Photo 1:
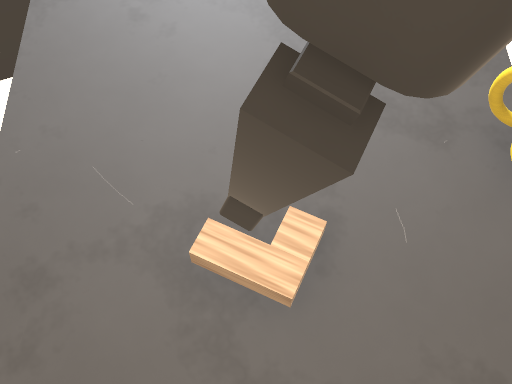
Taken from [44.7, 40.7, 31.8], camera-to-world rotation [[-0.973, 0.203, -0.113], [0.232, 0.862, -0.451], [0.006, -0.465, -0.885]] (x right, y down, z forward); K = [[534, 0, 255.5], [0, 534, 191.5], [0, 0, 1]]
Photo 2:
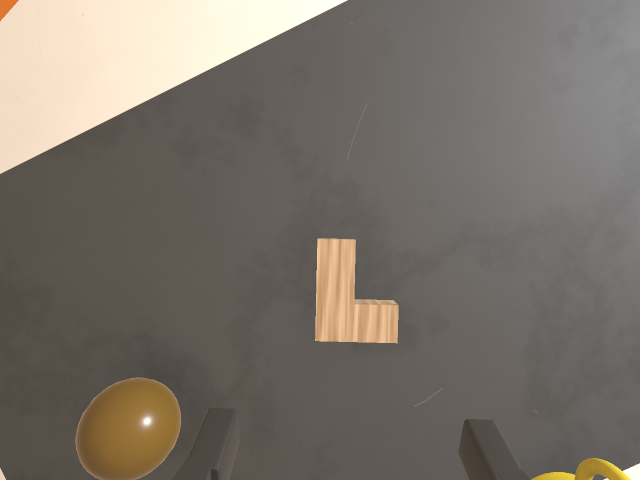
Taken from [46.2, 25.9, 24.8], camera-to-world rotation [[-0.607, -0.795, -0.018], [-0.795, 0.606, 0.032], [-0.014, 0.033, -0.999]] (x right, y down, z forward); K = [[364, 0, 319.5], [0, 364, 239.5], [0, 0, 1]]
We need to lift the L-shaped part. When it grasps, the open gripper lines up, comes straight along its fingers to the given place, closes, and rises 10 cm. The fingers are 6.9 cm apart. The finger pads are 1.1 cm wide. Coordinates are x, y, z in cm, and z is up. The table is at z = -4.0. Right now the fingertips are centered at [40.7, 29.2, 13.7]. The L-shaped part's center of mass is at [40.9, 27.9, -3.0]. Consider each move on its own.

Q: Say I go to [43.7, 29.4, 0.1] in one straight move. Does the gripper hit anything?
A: No

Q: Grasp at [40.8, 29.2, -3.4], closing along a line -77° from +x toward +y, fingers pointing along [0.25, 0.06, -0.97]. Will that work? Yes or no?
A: Yes

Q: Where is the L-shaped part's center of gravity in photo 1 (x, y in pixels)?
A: [263, 254]

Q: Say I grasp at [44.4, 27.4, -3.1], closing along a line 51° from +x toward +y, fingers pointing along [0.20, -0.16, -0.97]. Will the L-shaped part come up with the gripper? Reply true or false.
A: true

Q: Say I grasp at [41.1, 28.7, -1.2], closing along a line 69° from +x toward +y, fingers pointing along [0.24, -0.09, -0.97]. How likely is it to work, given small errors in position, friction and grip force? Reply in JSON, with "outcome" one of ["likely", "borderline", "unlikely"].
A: {"outcome": "unlikely"}

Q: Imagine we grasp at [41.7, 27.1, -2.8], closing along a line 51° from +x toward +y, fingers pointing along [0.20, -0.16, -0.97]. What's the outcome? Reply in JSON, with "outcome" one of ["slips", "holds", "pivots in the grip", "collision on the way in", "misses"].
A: {"outcome": "holds"}
